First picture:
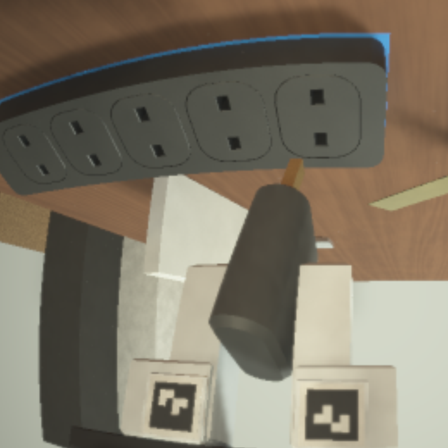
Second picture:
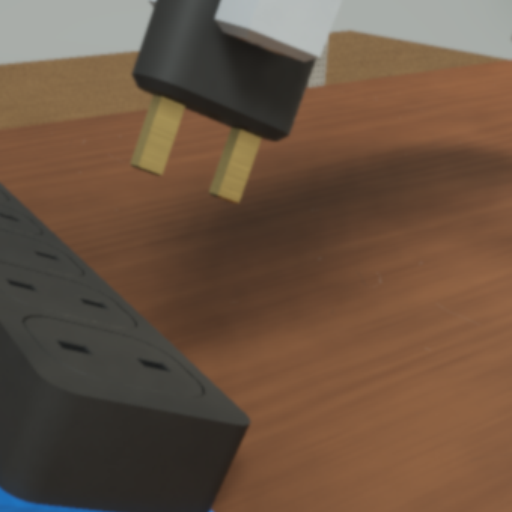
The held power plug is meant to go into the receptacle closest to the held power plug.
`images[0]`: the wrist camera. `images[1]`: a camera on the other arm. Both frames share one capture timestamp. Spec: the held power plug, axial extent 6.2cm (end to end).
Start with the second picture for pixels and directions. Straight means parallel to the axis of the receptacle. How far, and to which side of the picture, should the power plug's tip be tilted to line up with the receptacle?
4° to the left
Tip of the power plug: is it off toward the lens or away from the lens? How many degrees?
Toward the lens, 6°
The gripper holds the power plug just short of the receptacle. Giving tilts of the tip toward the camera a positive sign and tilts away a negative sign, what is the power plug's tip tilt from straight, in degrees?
+6°
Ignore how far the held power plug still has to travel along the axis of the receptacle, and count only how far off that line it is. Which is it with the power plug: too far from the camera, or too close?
Too far from the camera, 3 mm.
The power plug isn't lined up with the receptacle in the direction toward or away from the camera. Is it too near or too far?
Too far
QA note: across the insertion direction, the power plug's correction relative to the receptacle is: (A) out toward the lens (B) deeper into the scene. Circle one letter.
A
